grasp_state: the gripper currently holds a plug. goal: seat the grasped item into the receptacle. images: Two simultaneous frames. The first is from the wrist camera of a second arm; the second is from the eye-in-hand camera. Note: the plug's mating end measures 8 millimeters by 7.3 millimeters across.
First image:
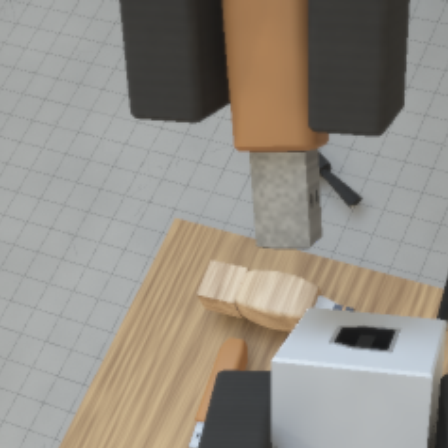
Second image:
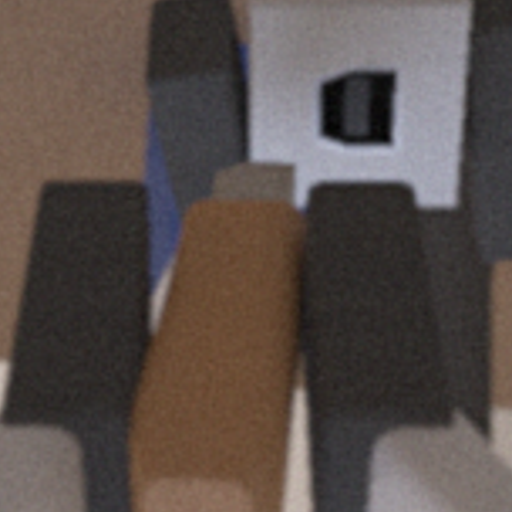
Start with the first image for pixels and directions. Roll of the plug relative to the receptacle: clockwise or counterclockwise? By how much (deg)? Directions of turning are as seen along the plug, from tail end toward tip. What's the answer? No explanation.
1 deg counterclockwise
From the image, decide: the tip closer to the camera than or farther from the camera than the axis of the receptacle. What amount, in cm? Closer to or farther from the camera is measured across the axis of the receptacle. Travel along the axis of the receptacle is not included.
0.1 cm closer
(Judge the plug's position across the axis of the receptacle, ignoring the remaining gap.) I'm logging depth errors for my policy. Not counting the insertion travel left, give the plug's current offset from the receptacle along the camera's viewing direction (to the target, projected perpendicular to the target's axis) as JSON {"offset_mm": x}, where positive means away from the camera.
{"offset_mm": -1}
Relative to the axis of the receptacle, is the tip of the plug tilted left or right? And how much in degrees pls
4 deg right
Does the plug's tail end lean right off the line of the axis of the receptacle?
No
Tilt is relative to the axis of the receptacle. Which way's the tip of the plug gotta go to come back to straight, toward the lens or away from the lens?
Away
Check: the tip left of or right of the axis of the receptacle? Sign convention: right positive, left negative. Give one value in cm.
-1.0
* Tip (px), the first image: (289, 243)
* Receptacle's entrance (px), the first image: (364, 337)
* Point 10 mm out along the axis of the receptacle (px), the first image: (367, 267)
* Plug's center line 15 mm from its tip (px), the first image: (281, 122)
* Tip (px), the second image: (256, 200)
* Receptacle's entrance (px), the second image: (357, 109)
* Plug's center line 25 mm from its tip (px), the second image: (233, 328)
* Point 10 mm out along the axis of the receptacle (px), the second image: (363, 154)
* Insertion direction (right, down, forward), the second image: [0.01, -0.55, 0.84]
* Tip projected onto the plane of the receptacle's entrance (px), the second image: (255, 138)
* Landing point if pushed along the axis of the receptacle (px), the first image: (288, 338)
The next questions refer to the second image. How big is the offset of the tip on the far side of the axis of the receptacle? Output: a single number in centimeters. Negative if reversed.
+0.2
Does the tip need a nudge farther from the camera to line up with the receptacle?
No
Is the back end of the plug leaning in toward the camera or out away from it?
toward
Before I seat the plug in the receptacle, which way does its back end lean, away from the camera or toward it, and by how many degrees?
Toward the camera, by 4 degrees.
